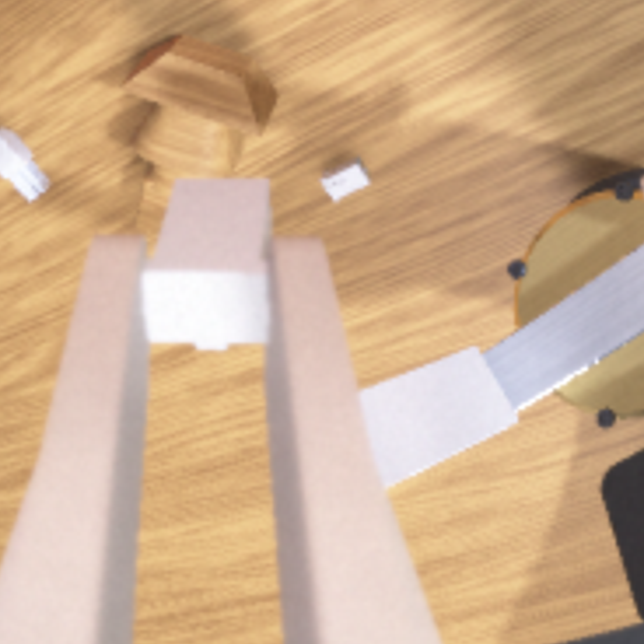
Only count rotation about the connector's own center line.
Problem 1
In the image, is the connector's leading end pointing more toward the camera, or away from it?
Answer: Away
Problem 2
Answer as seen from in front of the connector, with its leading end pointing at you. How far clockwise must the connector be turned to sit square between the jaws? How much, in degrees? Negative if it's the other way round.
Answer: -5
